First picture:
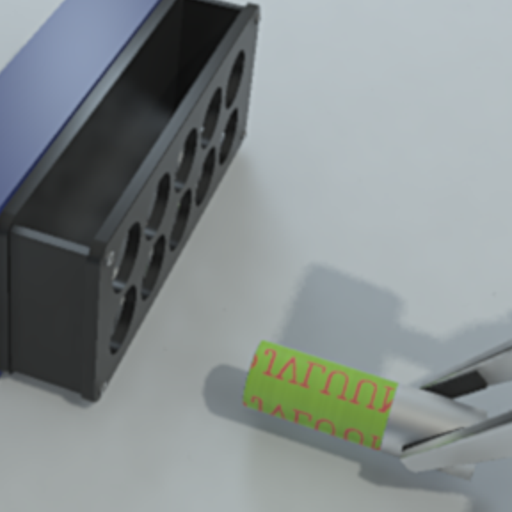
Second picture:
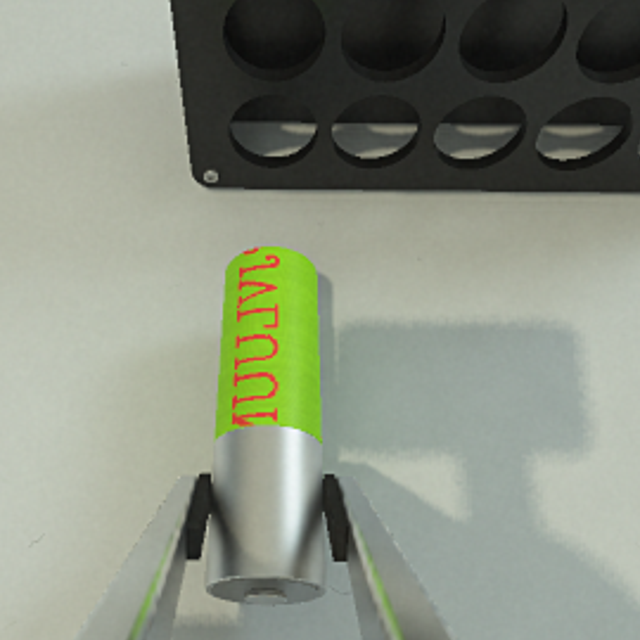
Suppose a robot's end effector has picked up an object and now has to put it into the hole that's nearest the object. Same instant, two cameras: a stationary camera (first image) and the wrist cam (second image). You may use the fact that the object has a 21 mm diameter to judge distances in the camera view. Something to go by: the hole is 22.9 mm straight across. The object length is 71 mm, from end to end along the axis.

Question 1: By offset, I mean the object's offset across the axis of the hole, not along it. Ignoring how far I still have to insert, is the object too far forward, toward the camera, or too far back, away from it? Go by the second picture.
It's too far back.
